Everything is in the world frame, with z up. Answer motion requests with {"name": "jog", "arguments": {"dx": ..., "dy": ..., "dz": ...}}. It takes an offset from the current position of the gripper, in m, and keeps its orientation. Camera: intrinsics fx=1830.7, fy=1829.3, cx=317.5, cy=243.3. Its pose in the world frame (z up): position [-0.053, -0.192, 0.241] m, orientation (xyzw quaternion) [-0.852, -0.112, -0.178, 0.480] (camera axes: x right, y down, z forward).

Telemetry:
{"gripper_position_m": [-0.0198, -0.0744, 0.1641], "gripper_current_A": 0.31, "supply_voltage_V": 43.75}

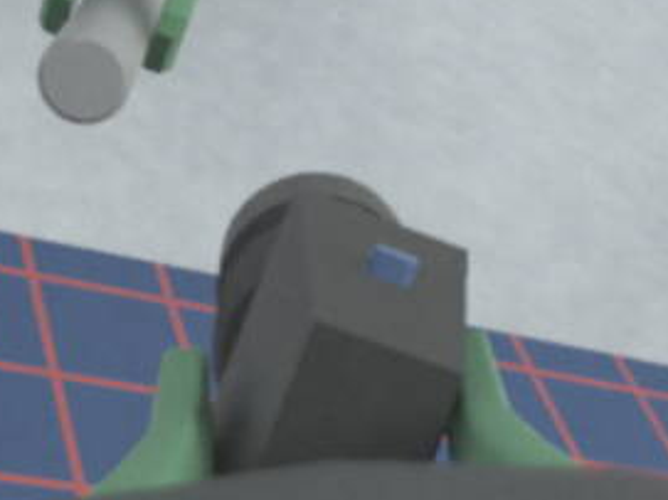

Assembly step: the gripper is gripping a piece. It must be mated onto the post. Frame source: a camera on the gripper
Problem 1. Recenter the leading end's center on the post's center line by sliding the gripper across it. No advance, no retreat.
{"name": "jog", "arguments": {"dx": -0.0293, "dy": 0.0041, "dz": 0.0073}}
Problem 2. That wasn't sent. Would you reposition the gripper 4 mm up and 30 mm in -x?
{"name": "jog", "arguments": {"dx": -0.0300, "dy": 0.0000, "dz": 0.0040}}
